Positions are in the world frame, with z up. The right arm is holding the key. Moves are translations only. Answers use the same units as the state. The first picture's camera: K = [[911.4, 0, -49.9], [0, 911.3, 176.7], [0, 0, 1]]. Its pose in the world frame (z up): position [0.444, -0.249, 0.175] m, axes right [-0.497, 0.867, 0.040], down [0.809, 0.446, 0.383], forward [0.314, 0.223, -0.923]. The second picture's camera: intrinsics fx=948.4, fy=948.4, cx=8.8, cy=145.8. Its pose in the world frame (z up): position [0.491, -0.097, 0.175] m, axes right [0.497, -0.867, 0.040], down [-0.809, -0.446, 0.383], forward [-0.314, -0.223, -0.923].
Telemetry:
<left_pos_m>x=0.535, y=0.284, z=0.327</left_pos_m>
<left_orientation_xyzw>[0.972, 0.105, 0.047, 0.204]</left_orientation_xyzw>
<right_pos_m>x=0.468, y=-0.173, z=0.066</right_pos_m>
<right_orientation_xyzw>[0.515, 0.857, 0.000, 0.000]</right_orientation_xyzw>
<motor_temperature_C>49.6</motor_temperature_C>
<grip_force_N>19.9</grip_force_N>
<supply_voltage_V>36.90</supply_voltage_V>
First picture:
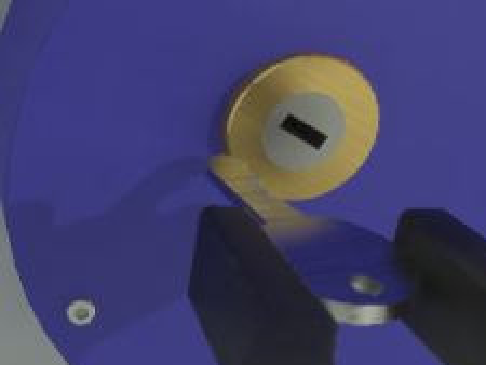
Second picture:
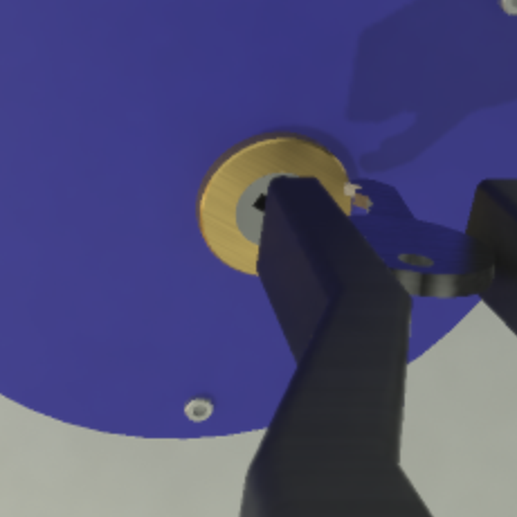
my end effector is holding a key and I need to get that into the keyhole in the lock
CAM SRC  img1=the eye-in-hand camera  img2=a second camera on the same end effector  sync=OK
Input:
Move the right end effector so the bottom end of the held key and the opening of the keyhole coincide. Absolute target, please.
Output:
x=0.457, y=-0.164, z=0.065
